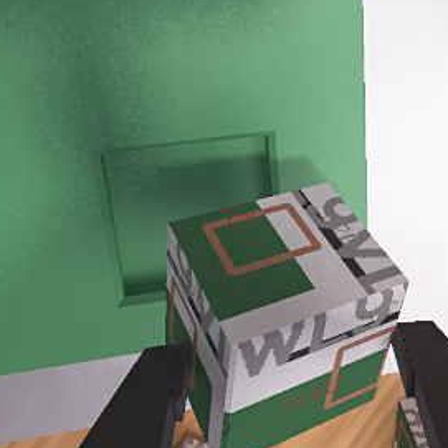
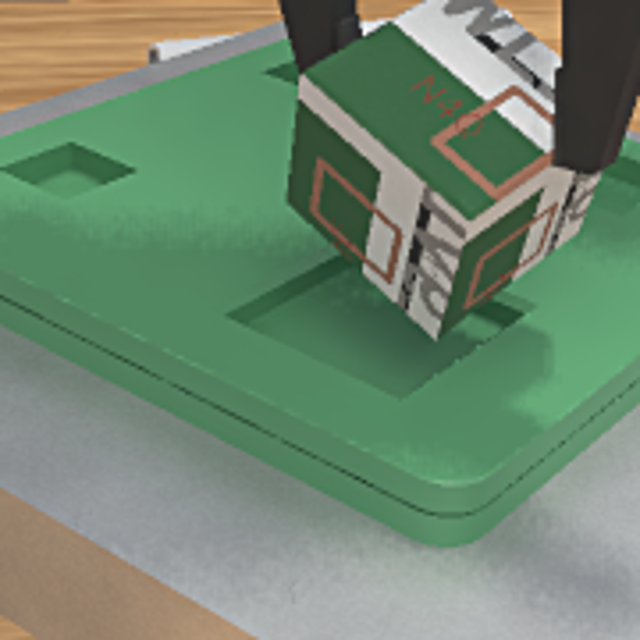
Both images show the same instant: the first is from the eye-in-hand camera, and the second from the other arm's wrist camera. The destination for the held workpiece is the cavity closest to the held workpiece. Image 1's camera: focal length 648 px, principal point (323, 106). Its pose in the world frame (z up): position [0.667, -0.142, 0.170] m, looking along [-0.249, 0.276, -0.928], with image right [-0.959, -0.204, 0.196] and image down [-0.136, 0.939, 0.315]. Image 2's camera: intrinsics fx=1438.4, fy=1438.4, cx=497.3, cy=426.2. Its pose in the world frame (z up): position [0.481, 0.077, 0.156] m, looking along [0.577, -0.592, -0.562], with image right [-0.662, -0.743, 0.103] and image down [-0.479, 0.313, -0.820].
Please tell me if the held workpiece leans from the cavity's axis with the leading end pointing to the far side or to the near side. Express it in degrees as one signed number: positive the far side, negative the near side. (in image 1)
-17
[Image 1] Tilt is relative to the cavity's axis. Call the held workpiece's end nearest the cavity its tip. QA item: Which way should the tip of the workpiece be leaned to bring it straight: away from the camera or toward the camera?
The tip should be leaned 17° away from the camera.
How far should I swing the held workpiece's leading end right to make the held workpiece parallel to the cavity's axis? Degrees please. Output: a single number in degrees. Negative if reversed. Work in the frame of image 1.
18
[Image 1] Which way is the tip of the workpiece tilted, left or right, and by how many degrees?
Left, 18 degrees
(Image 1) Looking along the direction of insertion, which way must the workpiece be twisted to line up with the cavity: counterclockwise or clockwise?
counterclockwise
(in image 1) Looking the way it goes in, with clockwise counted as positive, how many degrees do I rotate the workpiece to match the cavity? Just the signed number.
-6
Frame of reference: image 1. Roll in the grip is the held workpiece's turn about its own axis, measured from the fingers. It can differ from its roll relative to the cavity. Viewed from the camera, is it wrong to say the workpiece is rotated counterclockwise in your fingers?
Yes
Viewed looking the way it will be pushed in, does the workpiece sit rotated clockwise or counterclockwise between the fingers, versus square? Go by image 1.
clockwise
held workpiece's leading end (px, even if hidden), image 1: (244, 260)
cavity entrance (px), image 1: (194, 221)
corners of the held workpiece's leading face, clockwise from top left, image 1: (170, 222), (321, 183), (302, 291), (167, 337)
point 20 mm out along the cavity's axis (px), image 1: (195, 265)
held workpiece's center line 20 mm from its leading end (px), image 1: (286, 331)
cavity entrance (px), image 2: (377, 306)
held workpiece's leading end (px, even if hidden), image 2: (433, 220)
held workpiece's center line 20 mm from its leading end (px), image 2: (454, 140)
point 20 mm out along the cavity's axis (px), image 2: (384, 205)
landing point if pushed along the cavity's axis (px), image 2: (424, 327)
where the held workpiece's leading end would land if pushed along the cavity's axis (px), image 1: (237, 215)
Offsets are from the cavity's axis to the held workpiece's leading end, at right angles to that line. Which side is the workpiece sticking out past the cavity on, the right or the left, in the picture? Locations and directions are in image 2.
right
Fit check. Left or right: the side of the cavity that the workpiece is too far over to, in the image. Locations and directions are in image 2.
Right
